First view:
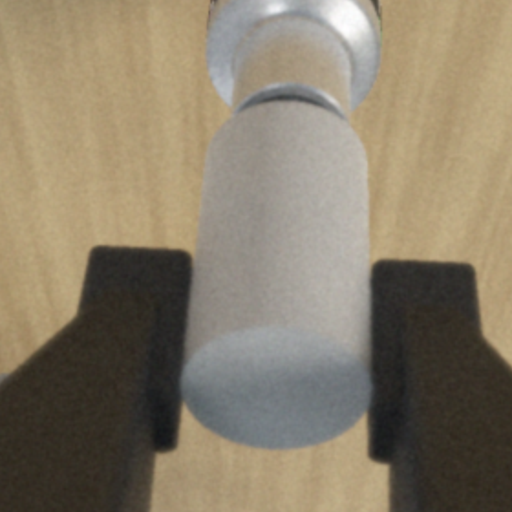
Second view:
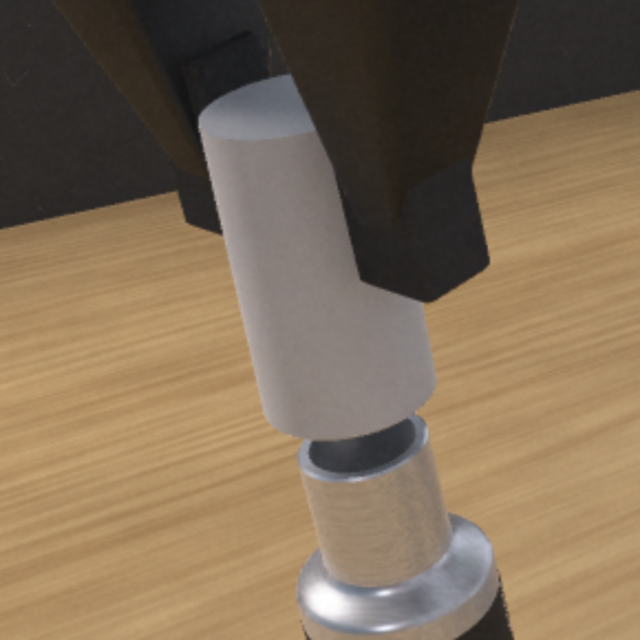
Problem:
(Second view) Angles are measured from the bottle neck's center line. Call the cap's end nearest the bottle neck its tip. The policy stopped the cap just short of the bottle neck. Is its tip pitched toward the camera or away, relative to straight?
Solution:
Its tip is pitched toward the camera.
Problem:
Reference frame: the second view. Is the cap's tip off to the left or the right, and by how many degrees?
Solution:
The left, 2°
